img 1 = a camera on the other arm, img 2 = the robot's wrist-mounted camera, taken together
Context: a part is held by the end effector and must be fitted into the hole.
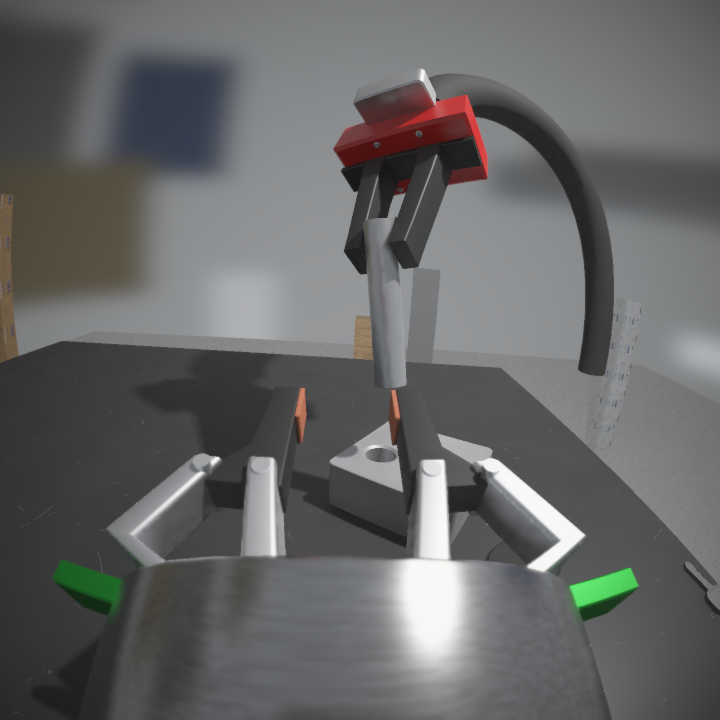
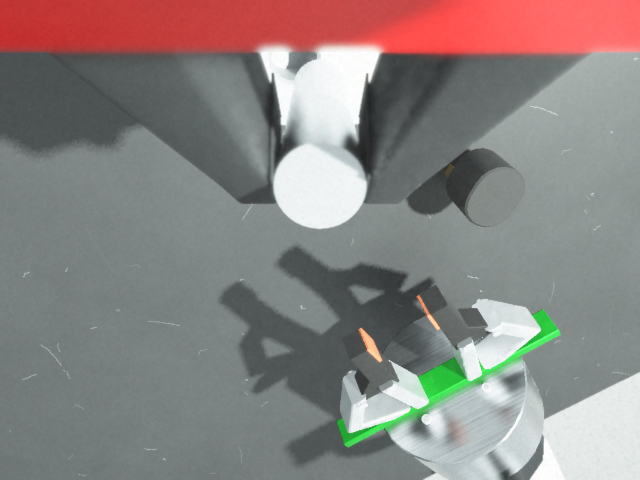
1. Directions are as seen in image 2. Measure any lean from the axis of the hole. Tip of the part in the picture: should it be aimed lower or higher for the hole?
higher

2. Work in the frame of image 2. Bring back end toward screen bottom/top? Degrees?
Toward screen bottom, 4°

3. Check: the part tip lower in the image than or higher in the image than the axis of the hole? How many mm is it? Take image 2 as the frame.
Higher, 1 mm

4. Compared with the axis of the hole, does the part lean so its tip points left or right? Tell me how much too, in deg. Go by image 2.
Right, 11°

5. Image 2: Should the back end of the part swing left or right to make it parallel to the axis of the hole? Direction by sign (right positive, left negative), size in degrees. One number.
11

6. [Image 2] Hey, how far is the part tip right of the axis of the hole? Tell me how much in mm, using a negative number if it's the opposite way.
2

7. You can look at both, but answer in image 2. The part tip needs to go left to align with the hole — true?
Yes
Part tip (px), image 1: (390,384)
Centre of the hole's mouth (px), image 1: (380,453)
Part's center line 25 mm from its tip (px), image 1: (388,342)
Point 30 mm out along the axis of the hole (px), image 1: (384,410)
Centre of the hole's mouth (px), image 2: (294,58)
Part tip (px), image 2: (319,86)
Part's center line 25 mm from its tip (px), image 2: (319,103)
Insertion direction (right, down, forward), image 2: [-0.18, -0.51, 0.84]
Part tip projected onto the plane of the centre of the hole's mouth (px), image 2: (300,56)
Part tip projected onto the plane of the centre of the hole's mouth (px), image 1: (384,453)
